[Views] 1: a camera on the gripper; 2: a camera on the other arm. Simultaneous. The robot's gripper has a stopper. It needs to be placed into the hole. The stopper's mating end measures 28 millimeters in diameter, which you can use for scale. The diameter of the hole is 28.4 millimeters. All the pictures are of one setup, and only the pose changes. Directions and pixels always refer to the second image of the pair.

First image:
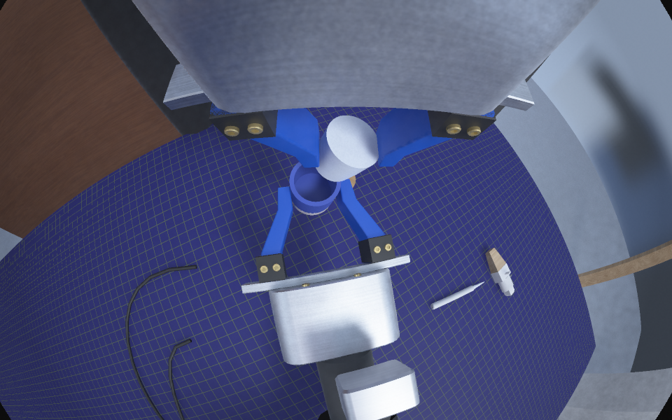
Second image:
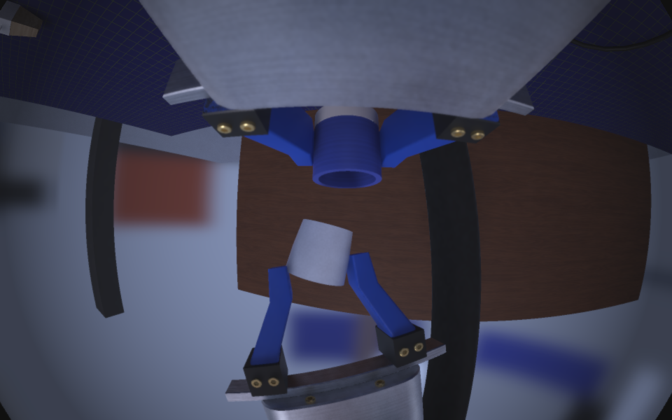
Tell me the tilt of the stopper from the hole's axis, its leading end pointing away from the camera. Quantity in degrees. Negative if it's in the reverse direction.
-0.7
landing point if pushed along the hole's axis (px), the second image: [328, 181]

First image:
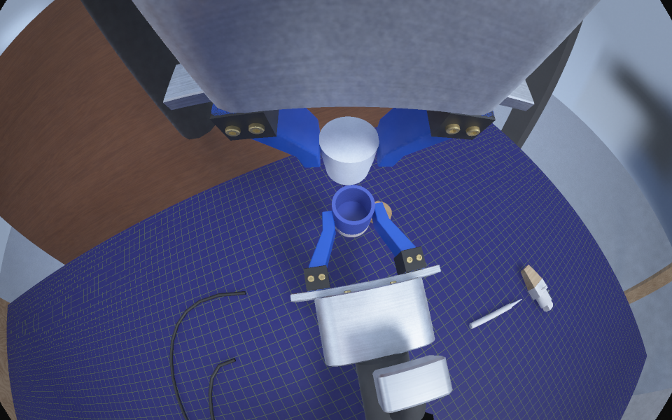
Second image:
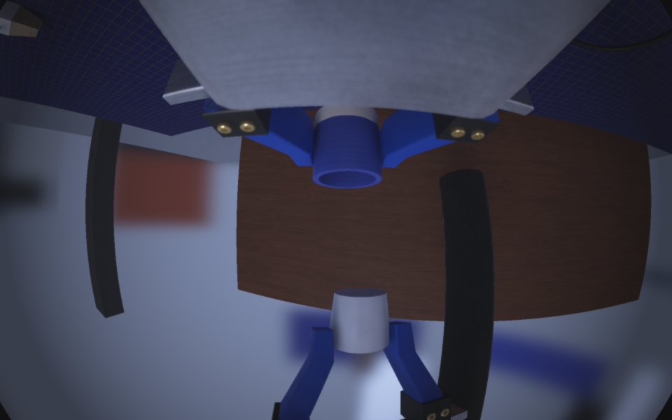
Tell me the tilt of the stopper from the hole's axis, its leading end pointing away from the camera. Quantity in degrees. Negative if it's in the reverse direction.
0.0
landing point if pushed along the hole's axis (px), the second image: [360, 180]

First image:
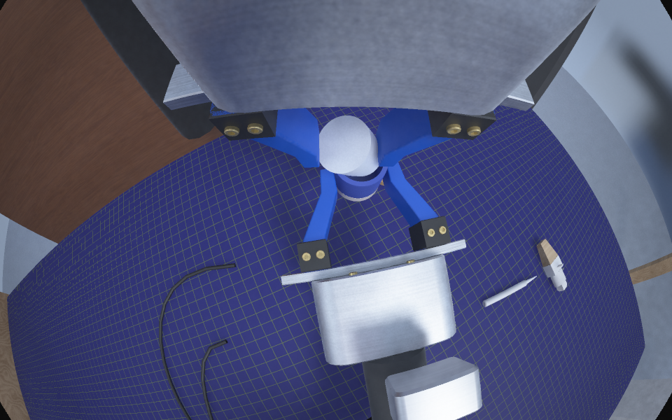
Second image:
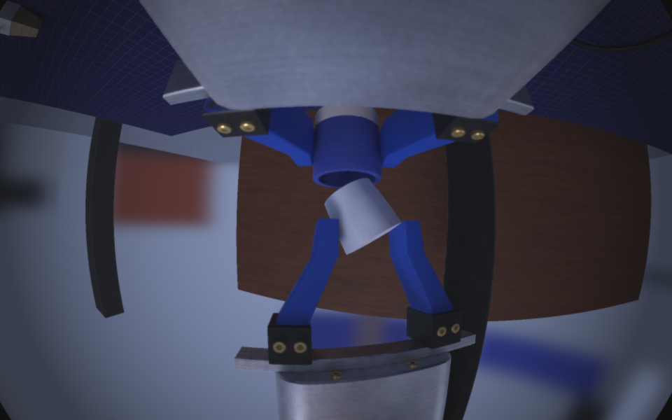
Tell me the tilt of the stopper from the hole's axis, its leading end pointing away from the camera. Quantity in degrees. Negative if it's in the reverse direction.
4.4
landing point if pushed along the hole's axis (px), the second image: [347, 179]
